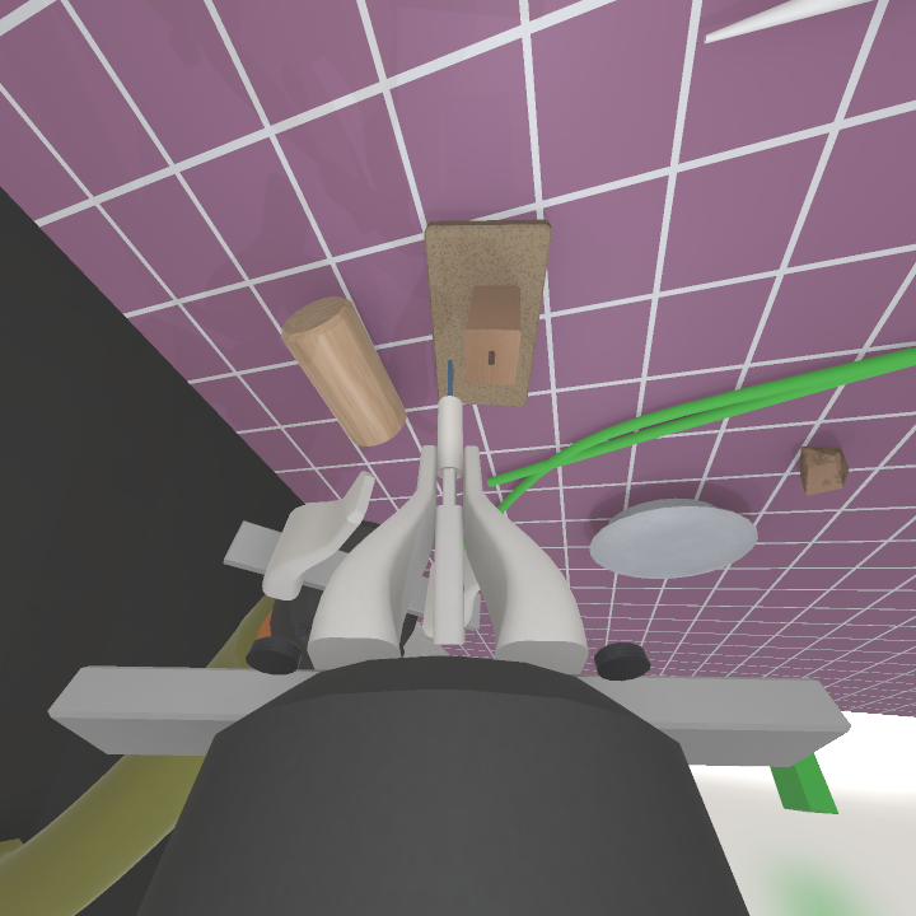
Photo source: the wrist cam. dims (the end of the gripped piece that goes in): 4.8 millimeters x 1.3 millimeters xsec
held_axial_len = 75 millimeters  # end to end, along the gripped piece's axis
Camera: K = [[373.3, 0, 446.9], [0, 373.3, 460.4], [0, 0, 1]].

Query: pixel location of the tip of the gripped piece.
[450, 364]
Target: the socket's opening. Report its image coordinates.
[491, 358]
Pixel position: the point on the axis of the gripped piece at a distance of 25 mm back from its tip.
[450, 439]
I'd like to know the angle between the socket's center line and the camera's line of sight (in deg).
34°
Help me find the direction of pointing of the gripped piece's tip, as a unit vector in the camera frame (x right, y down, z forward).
[0.01, -0.92, 0.40]
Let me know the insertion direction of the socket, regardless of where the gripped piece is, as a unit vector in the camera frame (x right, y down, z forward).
[0.12, -0.76, 0.64]
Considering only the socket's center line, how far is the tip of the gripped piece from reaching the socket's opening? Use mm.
3.7 mm
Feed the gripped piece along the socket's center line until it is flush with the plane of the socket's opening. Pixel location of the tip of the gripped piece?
[451, 357]
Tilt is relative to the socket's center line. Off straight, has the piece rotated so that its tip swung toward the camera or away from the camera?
Toward the camera
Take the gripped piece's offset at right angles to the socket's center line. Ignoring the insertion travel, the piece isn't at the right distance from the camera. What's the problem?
It's too far from the camera.
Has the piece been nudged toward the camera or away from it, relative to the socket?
Away from it
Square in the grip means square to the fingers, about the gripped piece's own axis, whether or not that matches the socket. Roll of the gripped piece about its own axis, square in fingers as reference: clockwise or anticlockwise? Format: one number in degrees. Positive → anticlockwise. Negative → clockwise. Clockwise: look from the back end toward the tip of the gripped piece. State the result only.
5
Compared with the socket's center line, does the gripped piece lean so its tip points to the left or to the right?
left
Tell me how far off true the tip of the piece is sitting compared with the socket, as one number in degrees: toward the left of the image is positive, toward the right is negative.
7°
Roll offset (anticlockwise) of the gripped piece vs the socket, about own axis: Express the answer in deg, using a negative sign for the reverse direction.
2
